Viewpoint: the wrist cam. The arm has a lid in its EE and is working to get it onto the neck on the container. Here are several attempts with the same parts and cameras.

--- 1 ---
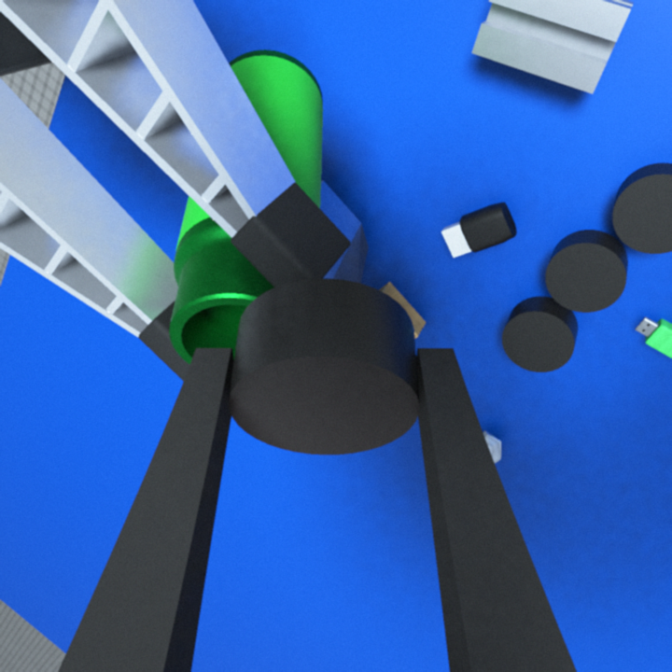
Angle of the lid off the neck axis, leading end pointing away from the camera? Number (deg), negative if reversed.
-3
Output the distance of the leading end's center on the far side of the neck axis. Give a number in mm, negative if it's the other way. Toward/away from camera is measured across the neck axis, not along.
-18.9
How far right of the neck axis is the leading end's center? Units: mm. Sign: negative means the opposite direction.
18.7
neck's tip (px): (237, 342)
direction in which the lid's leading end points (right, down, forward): [0.02, -0.80, 0.61]

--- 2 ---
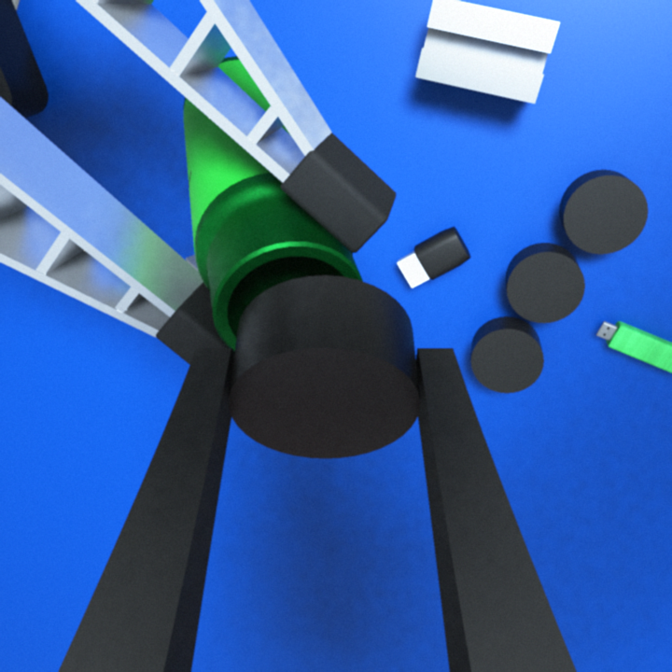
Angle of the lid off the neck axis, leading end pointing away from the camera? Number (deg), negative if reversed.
-6
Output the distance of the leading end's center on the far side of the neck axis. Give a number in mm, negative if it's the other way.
4.3
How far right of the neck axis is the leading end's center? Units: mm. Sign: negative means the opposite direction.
5.1
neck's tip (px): (291, 309)
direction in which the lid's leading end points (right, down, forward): [0.00, -0.75, 0.66]

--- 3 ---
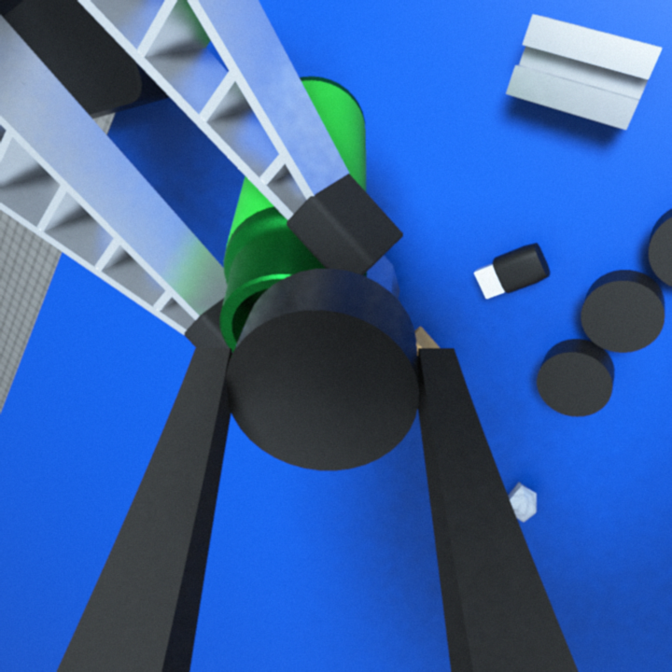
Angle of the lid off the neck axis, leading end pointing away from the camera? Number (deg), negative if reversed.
12
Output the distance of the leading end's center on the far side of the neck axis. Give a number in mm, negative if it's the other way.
-9.6
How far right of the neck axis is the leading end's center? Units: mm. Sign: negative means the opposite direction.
9.2
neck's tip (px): (288, 331)
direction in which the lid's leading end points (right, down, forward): [0.09, -0.49, 0.87]

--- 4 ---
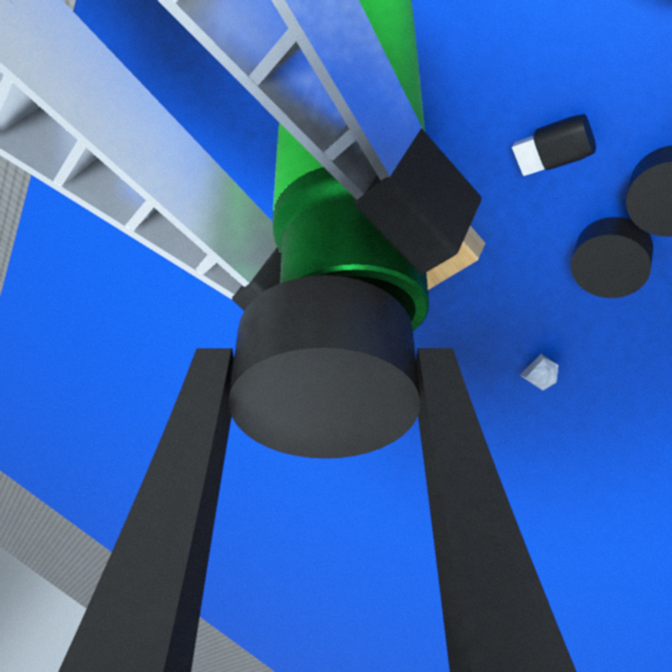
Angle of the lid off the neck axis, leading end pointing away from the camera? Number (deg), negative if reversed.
10
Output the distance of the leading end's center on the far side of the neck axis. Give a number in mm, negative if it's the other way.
-1.9
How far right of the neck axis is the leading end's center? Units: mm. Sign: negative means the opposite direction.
-5.7
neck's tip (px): (353, 312)
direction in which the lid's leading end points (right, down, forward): [0.00, -0.75, 0.66]

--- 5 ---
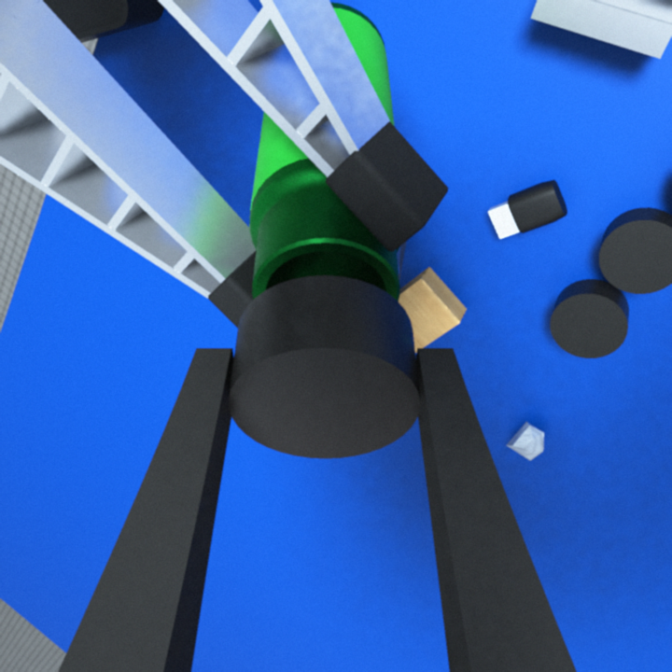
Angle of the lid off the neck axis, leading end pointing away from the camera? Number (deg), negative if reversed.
0
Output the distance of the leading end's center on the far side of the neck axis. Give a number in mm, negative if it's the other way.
0.0
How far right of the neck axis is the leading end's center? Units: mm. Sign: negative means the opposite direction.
0.0
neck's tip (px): (326, 297)
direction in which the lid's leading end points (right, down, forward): [0.00, -0.75, 0.66]

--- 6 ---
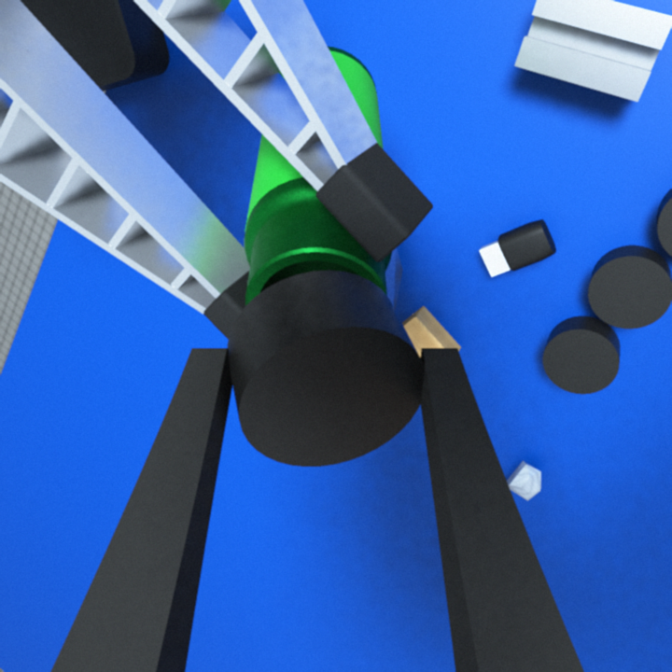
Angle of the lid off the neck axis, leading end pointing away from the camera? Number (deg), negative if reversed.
4
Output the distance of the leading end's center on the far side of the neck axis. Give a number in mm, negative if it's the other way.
-3.0
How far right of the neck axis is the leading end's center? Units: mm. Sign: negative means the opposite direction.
-0.3
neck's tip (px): (316, 307)
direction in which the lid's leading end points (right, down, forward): [-0.24, -0.62, 0.74]
